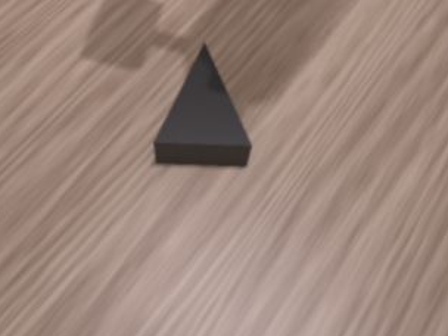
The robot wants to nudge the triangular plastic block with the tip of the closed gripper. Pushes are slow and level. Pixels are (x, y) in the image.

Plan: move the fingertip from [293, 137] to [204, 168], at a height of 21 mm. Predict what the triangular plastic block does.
It slides, and turns clockwise by about 45° (seen from above).
